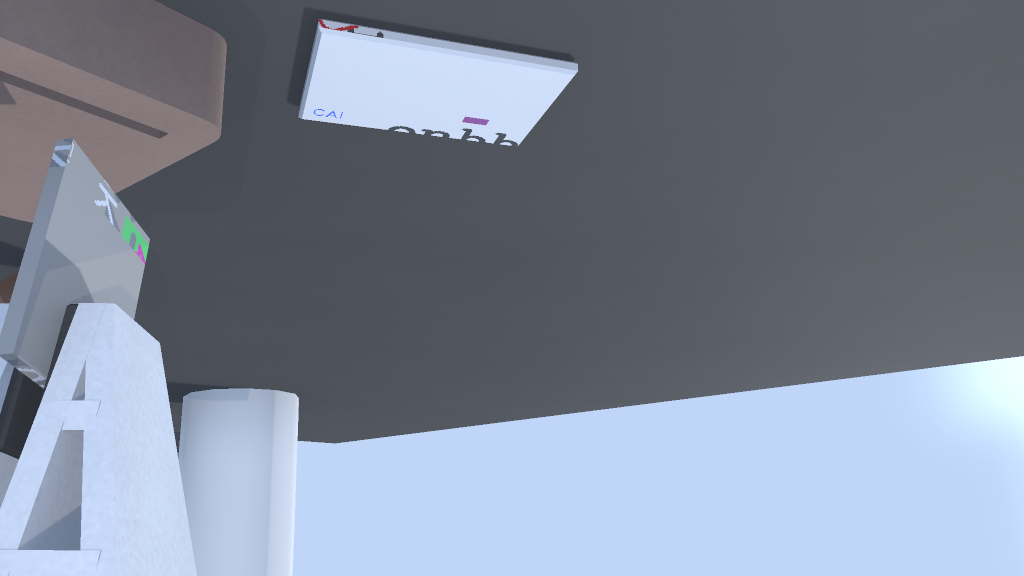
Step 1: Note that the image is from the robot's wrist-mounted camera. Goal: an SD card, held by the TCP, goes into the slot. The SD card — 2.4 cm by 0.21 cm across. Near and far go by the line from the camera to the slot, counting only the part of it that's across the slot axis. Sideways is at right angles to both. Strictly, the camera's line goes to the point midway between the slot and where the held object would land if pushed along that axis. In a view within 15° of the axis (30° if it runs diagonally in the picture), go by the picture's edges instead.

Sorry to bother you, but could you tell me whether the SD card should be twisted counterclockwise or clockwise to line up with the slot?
Counterclockwise
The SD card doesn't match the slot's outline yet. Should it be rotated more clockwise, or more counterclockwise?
It should be rotated more counterclockwise.
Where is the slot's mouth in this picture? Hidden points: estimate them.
(85, 107)
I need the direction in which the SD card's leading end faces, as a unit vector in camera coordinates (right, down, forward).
[-0.07, -0.86, 0.51]
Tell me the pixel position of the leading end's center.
(108, 192)
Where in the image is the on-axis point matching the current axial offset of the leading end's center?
(76, 182)
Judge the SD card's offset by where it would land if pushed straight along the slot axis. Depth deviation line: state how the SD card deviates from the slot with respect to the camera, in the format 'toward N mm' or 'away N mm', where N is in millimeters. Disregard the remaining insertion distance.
away 2 mm
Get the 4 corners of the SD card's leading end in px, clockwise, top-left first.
(57, 138), (73, 137), (150, 238), (137, 239)
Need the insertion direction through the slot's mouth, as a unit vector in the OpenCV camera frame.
[-0.05, -0.96, 0.28]
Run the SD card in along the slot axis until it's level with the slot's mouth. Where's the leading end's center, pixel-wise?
(116, 119)
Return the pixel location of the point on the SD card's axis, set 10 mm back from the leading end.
(94, 249)
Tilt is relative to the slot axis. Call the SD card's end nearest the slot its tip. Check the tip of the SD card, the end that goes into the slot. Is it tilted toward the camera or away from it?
Away from it
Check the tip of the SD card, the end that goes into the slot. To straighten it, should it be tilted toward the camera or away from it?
Toward the camera
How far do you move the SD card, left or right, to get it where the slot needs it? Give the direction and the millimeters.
4 mm left
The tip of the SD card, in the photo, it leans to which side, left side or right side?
right
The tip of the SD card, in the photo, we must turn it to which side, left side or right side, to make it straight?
left
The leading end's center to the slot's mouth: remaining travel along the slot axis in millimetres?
12 mm
